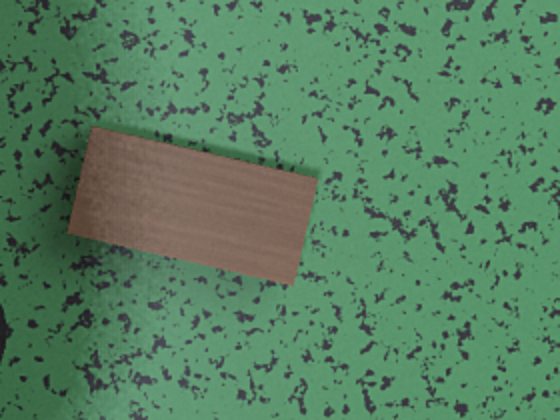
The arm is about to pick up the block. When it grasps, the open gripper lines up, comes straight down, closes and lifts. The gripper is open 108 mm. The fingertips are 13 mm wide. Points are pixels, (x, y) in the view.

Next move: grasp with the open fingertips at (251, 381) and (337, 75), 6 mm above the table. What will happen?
It's held firmly, and lifts cleanly.
